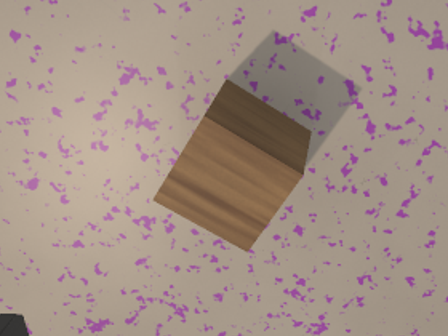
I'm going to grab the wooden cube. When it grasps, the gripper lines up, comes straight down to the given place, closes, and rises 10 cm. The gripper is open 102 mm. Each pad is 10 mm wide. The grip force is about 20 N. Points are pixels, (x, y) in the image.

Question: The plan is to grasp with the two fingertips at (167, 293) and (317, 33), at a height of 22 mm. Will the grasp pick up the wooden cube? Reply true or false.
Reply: true
